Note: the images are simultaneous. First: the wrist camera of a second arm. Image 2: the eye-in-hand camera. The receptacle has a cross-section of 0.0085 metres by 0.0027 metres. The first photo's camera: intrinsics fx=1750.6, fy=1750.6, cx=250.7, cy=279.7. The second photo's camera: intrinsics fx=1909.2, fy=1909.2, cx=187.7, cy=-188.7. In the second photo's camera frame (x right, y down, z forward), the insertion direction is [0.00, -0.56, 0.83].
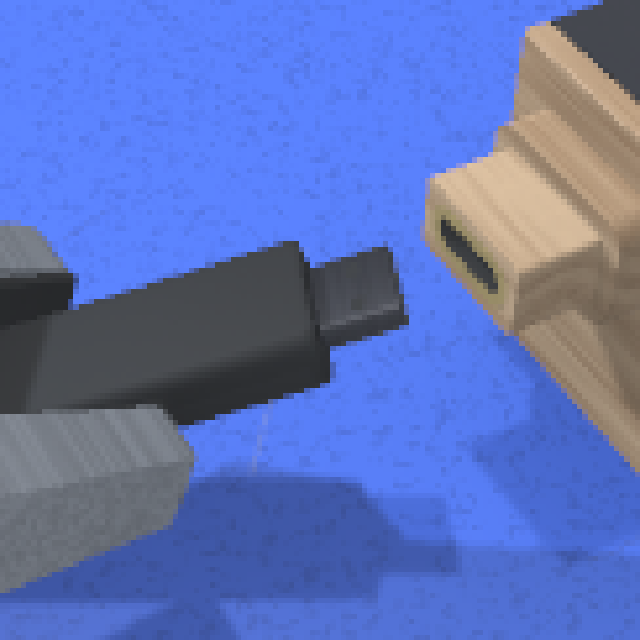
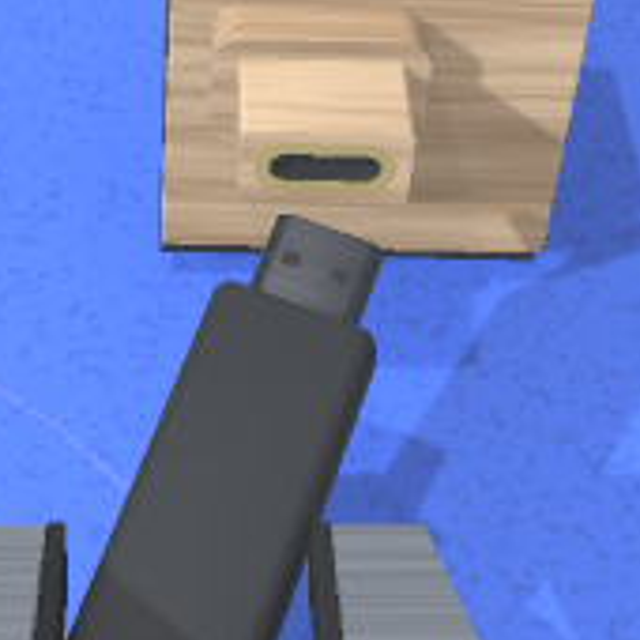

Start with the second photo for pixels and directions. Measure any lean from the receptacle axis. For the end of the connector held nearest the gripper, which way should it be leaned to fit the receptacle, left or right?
right

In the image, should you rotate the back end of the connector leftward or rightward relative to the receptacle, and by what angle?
Rightward, 24°

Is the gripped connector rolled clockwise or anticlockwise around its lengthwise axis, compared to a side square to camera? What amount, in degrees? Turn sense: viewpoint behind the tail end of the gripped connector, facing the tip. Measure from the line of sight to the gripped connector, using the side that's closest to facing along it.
anticlockwise, 9°

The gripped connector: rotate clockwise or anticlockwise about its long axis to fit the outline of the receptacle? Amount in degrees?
clockwise, 2°

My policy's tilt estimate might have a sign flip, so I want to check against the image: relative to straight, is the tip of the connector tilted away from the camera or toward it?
The tip is tilted toward the camera.

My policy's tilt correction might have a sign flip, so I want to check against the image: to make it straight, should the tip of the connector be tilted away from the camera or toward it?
The tip should be tilted away from the camera.
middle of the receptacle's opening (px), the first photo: (468, 255)
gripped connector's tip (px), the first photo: (399, 283)
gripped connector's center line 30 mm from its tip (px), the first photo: (49, 389)
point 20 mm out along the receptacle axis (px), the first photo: (250, 340)
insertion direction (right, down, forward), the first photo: [0.88, -0.33, 0.34]
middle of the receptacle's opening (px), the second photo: (325, 168)
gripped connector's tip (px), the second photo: (331, 234)
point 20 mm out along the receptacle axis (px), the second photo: (342, 384)
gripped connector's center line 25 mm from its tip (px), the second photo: (201, 567)
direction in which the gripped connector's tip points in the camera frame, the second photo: [0.38, -0.75, 0.54]
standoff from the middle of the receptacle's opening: 6.6 mm
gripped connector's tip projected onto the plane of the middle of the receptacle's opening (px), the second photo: (326, 168)
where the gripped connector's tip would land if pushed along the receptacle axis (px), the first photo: (469, 256)
